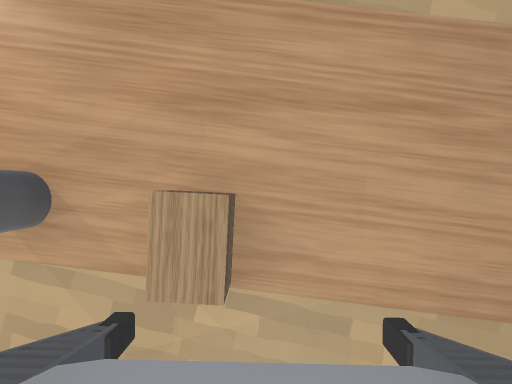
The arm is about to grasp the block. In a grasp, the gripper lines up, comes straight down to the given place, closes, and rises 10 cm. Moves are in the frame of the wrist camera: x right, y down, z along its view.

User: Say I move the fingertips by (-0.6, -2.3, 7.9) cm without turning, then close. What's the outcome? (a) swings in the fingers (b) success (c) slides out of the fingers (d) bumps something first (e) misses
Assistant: d
